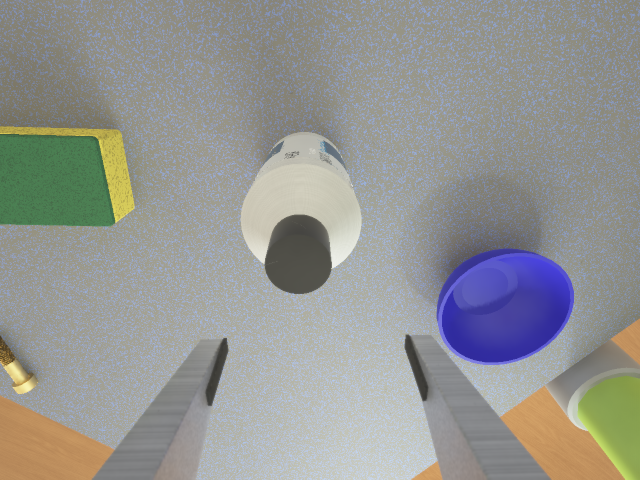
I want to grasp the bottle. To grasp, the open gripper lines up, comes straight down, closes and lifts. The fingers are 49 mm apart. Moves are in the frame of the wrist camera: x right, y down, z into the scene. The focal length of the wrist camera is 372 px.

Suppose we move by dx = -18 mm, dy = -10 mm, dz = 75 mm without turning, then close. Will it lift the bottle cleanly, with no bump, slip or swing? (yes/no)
no
